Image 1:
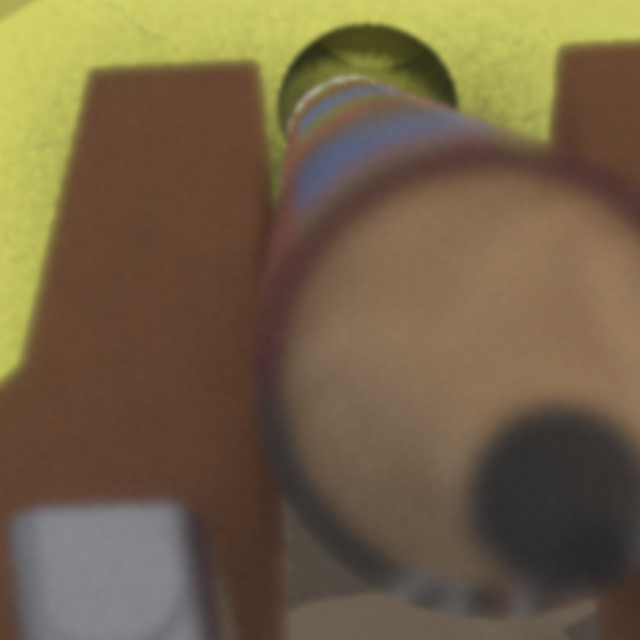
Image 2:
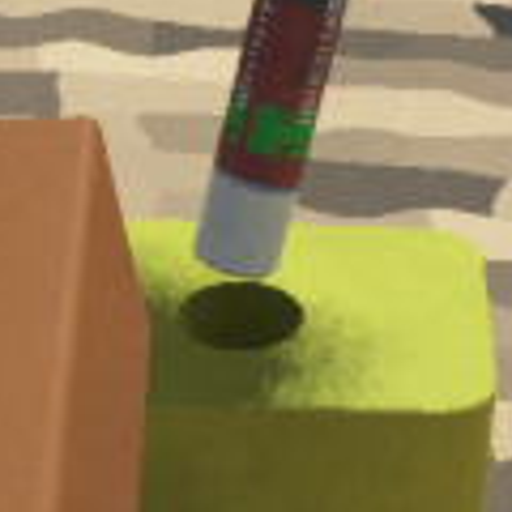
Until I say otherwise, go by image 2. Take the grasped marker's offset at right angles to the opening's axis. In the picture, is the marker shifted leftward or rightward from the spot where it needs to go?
It's shifted leftward.
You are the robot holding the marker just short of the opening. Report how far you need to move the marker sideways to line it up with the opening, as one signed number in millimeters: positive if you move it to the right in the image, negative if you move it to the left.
+1.2 mm
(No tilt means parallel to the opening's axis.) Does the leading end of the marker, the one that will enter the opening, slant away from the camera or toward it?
toward
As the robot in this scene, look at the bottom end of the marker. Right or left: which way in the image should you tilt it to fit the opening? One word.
right
